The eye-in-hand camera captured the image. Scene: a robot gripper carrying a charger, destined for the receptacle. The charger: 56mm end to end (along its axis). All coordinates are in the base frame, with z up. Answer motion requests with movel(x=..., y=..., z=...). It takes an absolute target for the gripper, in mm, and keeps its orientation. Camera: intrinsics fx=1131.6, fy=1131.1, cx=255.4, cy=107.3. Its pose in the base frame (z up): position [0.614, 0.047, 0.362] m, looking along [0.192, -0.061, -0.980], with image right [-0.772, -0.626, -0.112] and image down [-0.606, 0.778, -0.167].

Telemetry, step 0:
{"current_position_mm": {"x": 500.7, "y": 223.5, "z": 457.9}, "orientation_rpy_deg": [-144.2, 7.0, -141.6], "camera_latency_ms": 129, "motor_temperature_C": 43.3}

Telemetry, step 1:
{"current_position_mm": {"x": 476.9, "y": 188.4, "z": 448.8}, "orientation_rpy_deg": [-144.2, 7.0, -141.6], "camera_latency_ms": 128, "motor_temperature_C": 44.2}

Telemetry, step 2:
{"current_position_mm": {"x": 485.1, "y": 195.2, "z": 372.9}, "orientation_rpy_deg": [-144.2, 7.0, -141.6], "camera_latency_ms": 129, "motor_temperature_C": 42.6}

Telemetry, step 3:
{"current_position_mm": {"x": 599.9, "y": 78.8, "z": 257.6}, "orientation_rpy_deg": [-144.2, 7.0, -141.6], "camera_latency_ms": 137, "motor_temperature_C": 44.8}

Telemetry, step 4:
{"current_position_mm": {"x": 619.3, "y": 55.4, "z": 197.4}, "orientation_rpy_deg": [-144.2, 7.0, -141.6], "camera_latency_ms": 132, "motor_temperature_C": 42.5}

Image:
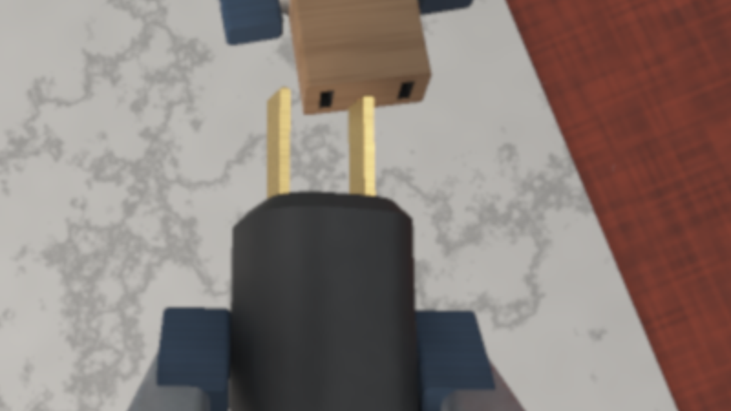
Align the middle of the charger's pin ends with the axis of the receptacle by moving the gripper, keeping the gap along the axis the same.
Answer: movel(x=612.8, y=52.1, z=184.9)

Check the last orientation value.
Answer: [-144.2, 7.0, -141.6]

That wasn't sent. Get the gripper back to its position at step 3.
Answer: movel(x=599.9, y=78.8, z=257.6)
